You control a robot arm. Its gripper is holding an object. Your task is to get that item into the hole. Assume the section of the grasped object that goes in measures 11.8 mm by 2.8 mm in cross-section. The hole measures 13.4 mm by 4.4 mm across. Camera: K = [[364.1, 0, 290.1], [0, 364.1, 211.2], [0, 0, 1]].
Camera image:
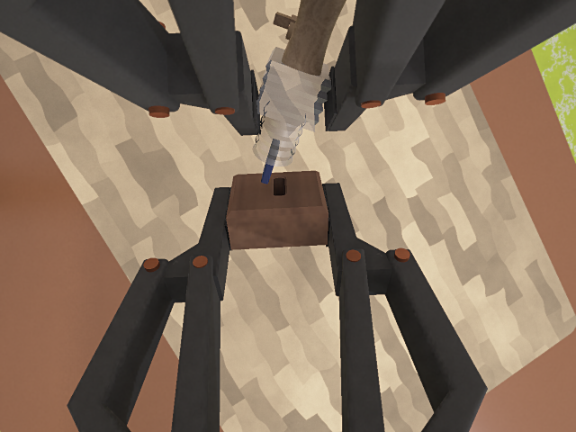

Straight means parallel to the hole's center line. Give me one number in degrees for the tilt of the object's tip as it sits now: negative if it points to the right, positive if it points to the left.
+19.4°
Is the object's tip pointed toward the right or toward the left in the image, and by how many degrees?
Toward the left, 19.4°
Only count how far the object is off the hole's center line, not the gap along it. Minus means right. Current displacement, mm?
4.7 mm
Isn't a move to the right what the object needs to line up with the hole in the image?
Yes
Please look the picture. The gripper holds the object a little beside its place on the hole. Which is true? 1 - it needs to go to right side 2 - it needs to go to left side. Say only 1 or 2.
1
